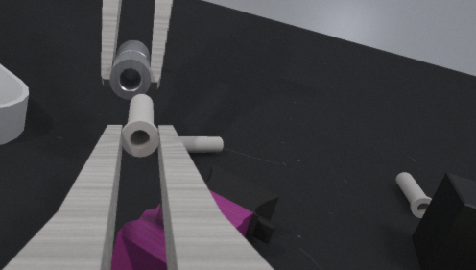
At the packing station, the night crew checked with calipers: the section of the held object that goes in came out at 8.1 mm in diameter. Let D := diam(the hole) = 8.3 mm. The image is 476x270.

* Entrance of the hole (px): (130, 79)
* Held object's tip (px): (141, 105)
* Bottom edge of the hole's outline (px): (130, 90)
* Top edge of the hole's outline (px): (130, 69)
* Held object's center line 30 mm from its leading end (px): (140, 135)
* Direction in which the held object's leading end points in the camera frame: [0.03, -0.33, 0.94]
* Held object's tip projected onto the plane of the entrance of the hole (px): (141, 91)
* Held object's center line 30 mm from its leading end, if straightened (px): (141, 134)
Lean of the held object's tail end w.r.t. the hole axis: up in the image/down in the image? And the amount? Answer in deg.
Down, 1°
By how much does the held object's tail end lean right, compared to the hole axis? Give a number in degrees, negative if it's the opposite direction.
0
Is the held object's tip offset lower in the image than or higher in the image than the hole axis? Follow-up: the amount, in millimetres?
Lower, 4.8 mm
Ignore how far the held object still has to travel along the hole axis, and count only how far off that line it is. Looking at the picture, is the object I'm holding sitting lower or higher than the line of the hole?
lower
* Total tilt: 1°
